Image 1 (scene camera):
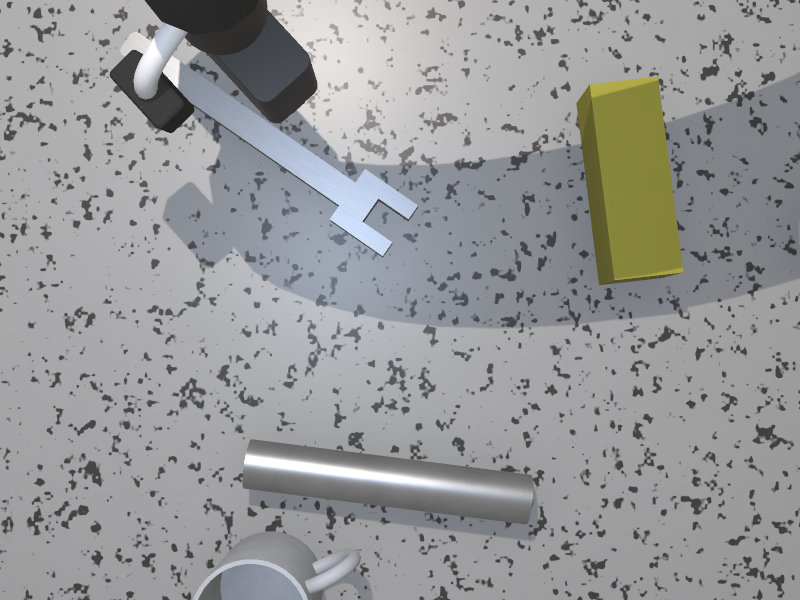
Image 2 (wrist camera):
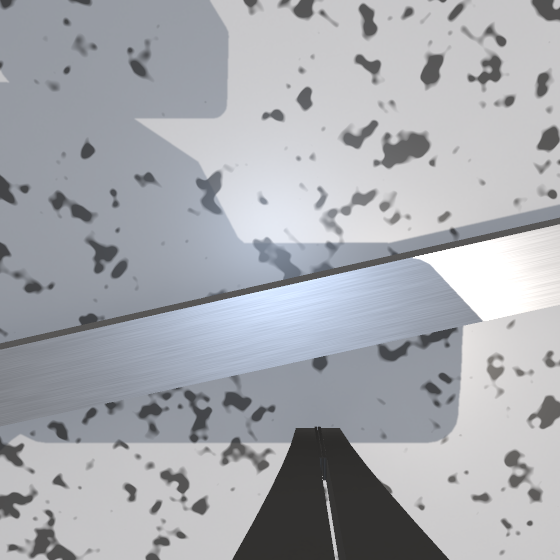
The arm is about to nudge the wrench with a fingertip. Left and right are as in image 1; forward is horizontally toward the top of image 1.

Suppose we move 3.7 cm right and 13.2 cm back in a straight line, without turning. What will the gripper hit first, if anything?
The wrench
